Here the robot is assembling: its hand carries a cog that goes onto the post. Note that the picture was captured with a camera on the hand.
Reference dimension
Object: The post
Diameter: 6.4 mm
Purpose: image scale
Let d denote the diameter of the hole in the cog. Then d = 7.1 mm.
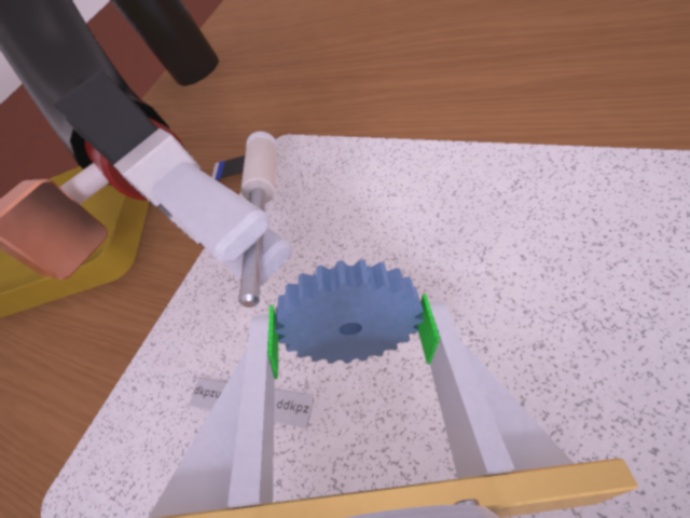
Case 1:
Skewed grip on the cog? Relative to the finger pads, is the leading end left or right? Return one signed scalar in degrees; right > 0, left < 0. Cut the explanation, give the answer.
0
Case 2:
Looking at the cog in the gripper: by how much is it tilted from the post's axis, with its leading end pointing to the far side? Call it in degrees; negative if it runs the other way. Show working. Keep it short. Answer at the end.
Leading end at (347,306)
10 mm back along its center line: (351,334)
If it were straight, that would be at (351,334)
The difference has a component of 0.0 px to the near side
At about 1.8 px/mm, that's 0.0 / 1.8 = 0.0 mm
Its rear end leans asin(0.0 / 10) = 0° that way
So: 0
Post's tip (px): (248,304)
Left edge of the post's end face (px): (242,304)
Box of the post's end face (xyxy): [242, 300, 255, 307]
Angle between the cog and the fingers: 0°
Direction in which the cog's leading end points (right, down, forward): [-0.12, -0.73, 0.67]
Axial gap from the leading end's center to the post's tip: 3.3 mm
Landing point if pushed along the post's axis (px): (346,298)
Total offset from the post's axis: 30.6 mm
